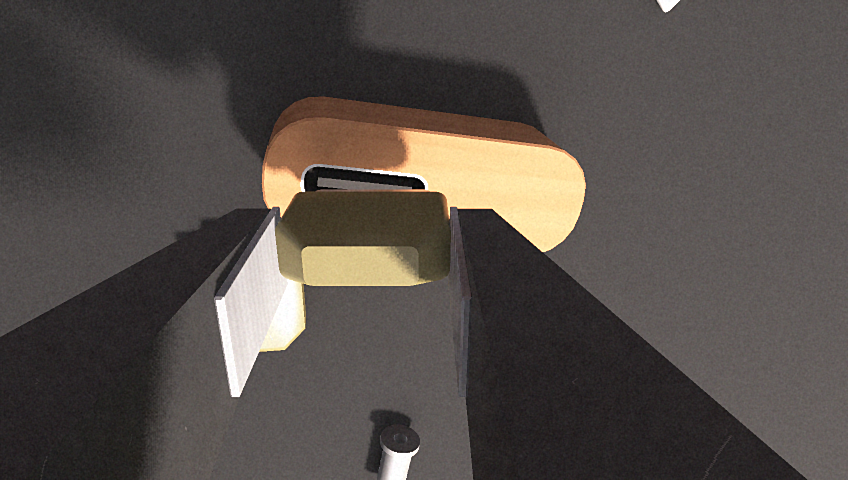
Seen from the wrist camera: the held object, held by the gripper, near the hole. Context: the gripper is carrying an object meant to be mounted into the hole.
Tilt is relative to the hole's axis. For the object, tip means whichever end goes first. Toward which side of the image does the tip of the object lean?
Right
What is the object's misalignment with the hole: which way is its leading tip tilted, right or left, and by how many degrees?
Right, 8 degrees
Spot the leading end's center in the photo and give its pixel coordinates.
(373, 204)
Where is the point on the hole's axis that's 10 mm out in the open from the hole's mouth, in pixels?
(368, 203)
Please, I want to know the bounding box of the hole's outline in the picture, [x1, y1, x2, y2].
[303, 166, 424, 207]
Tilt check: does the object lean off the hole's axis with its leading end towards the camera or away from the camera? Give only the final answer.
away
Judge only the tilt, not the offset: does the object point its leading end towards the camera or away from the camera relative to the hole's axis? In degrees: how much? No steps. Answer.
away, 2°
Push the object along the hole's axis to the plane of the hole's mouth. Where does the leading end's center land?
(370, 188)
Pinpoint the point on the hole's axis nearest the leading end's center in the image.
(368, 204)
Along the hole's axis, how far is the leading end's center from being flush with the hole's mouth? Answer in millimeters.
10.2 mm
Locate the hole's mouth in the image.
(365, 187)
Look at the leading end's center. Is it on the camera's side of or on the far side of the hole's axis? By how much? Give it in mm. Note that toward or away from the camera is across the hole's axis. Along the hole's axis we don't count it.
far side, 0.4 mm
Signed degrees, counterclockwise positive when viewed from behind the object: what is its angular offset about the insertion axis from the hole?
+9
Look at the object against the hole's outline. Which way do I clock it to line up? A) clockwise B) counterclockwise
A
